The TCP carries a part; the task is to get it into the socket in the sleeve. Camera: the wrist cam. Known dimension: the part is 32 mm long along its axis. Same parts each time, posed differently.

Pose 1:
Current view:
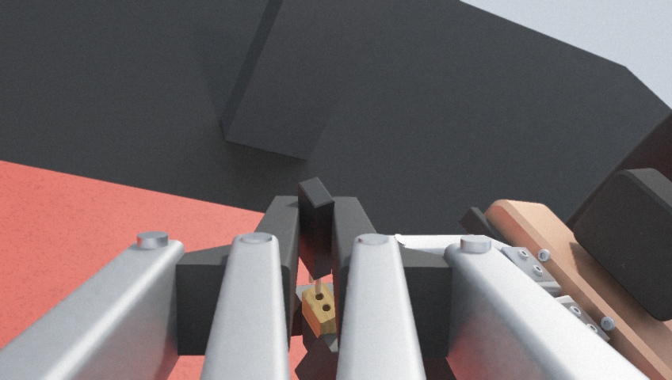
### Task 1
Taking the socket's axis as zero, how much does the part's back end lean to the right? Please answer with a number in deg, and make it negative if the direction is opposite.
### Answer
0.1
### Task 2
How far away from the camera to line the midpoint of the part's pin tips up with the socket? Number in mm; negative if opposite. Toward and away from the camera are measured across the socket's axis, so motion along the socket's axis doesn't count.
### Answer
-4
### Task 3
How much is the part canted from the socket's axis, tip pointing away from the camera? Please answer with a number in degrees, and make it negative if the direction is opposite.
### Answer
-3.1
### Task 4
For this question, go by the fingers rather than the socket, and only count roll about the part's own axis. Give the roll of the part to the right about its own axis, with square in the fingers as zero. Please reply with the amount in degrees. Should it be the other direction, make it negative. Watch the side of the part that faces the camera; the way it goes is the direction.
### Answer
27.1
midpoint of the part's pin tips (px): (314, 286)
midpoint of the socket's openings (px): (322, 302)
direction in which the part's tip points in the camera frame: [-0.03, 0.71, 0.70]
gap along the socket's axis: 1 mm

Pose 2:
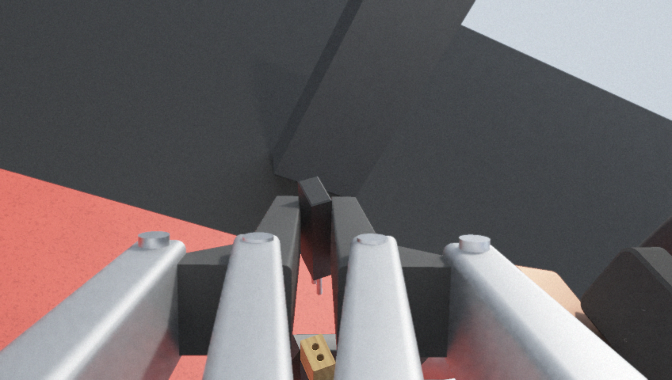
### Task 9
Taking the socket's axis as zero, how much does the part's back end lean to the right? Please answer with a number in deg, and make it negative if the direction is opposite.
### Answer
-1.5
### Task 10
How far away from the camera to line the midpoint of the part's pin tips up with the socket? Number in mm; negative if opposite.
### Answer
-2
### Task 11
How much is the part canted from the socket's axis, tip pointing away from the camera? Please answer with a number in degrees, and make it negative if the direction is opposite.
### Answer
-1.1
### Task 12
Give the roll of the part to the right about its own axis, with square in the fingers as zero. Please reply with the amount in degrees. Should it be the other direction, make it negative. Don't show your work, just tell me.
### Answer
21.8
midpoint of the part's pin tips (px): (316, 287)
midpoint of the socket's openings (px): (317, 352)
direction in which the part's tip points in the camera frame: [-0.01, 0.73, 0.69]
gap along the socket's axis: 25 mm

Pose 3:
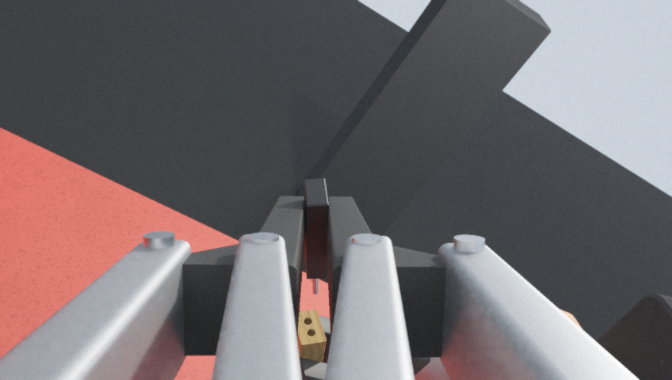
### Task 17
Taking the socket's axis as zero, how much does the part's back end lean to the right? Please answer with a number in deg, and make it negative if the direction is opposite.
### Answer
-4.5
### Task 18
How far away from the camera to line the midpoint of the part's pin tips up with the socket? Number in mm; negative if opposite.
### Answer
-4
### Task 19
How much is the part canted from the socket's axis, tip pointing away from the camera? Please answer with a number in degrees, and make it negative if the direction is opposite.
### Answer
4.0
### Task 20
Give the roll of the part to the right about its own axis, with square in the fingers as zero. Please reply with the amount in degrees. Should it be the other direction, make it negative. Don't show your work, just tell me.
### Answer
5.7
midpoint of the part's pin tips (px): (314, 286)
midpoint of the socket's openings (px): (309, 326)
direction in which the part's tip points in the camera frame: [-0.03, 0.71, 0.70]
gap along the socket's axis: 11 mm

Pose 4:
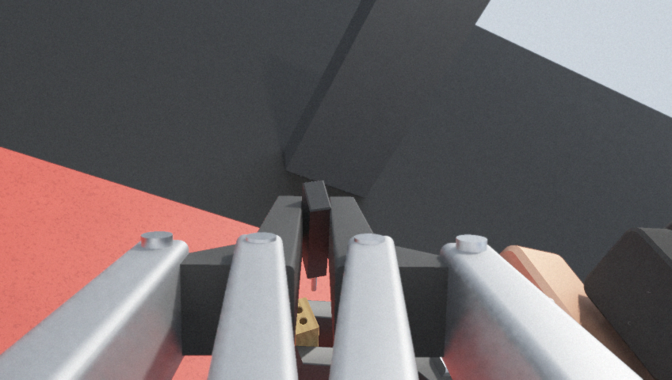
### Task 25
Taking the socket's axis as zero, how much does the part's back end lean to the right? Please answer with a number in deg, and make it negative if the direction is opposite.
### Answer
1.3
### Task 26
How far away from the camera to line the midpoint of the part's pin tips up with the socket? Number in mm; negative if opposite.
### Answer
-1
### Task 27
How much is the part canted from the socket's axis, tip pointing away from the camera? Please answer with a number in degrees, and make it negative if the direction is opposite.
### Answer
3.5
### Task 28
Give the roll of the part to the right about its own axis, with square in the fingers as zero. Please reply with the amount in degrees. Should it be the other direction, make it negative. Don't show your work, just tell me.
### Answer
12.5
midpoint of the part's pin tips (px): (312, 283)
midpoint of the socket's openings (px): (300, 315)
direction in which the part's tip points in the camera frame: [-0.06, 0.67, 0.74]
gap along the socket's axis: 12 mm

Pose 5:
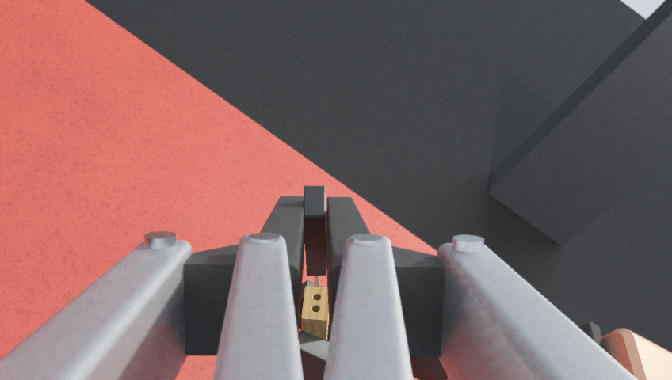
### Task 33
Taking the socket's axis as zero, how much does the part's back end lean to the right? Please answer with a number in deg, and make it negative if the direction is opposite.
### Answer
-1.4
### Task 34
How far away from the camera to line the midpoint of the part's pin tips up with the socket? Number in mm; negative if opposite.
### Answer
-3
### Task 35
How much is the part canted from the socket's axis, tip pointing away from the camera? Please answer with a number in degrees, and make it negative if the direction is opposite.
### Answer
8.7
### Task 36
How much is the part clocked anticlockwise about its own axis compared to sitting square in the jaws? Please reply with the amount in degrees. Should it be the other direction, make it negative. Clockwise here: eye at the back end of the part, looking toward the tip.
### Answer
0.1
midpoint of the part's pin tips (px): (317, 277)
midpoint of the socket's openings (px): (316, 302)
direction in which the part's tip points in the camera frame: [-0.01, 0.60, 0.80]
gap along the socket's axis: 6 mm
